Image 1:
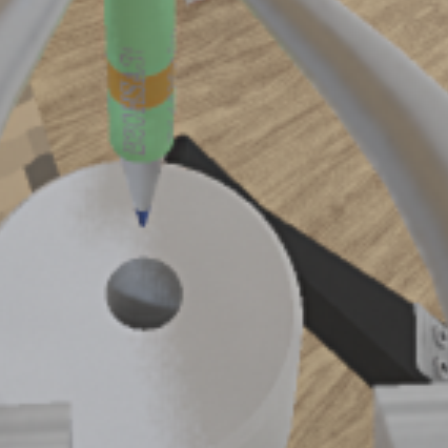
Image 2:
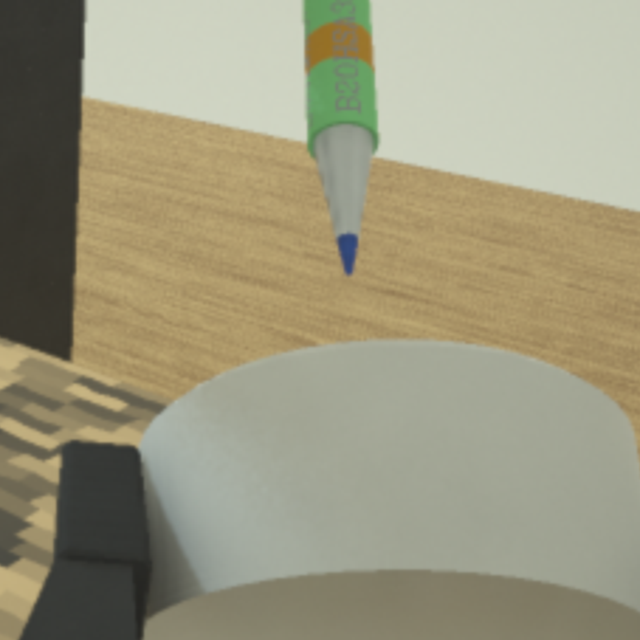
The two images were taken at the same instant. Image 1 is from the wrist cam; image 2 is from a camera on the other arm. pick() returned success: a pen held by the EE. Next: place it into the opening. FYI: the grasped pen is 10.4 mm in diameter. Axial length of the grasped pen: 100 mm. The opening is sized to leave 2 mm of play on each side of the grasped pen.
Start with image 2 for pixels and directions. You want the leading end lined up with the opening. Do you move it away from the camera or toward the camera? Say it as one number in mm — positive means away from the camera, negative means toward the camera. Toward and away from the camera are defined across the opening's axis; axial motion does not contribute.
1.8
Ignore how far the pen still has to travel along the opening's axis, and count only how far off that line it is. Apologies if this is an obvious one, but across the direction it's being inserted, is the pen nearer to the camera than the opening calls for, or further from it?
nearer
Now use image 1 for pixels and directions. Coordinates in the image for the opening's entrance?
(144, 293)
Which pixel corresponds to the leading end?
(142, 224)
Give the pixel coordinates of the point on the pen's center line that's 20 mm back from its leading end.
(141, 147)
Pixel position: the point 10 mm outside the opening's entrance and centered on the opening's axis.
(143, 260)
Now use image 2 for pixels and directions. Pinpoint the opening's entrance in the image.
(386, 449)
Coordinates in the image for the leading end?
(349, 273)
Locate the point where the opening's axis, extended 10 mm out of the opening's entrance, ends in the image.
(382, 382)
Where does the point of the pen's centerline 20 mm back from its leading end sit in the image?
(343, 160)
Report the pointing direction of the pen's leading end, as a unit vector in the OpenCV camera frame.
[-0.06, 0.87, -0.49]
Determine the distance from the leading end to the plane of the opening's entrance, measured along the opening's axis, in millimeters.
26.6
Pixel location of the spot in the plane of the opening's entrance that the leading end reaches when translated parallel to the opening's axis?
(357, 444)
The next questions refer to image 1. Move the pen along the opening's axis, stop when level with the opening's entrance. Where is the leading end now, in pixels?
(144, 314)
